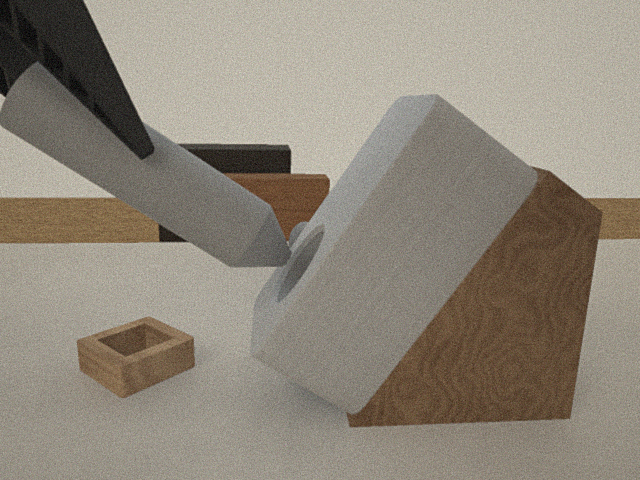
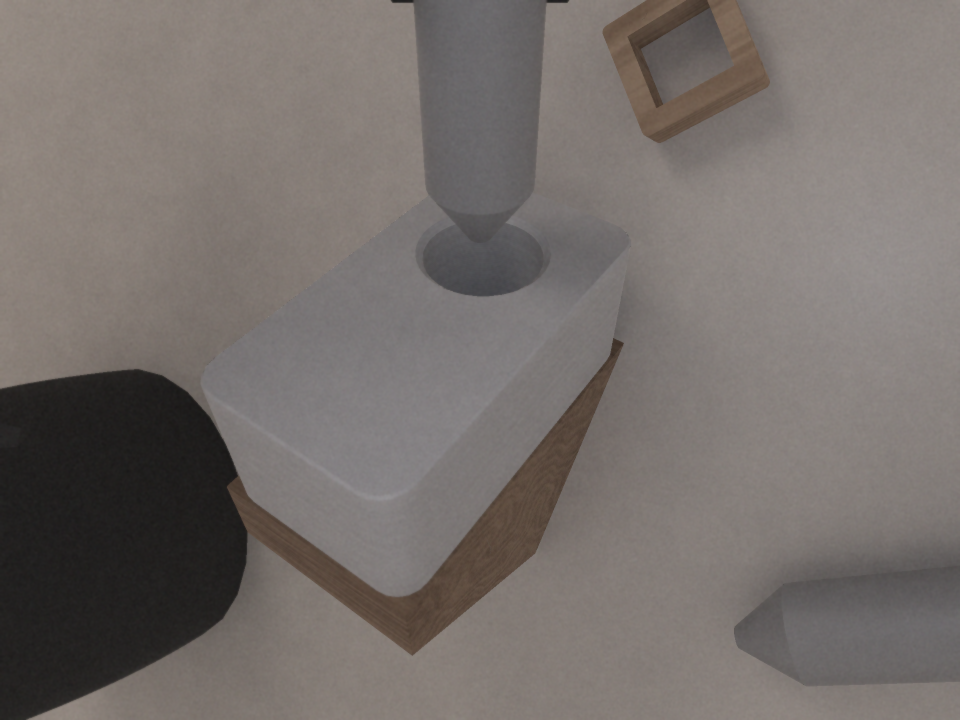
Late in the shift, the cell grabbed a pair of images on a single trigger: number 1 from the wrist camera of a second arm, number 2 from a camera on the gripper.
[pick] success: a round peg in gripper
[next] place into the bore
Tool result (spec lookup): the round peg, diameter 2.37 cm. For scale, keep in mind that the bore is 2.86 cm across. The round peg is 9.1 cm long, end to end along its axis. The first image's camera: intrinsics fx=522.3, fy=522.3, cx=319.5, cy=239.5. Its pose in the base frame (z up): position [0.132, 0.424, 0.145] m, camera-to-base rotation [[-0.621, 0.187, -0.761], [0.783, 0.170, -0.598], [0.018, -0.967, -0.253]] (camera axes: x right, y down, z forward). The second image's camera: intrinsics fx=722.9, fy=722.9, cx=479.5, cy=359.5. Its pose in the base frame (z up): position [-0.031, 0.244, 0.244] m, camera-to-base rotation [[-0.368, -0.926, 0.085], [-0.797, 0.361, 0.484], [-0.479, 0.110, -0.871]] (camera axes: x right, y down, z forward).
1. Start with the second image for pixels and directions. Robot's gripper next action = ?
It's lined up and straight, so push it straight in.
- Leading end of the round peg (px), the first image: (287, 259)
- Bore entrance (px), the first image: (297, 264)
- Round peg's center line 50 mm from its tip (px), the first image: (152, 173)
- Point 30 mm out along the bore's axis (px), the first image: (219, 214)
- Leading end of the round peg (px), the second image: (480, 235)
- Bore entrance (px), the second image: (483, 251)
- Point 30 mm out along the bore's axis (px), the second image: (483, 134)
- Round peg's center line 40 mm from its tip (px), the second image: (480, 65)
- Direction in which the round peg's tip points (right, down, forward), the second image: [0.00, 0.69, 0.73]
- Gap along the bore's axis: 3.9 mm
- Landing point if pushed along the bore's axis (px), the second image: (480, 248)
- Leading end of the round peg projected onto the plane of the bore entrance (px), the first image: (296, 265)
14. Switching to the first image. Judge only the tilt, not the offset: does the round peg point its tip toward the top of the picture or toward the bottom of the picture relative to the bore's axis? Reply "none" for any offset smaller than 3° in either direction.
none
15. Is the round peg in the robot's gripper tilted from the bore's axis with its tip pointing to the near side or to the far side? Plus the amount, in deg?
0°
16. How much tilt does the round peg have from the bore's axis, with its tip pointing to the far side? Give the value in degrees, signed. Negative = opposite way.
0
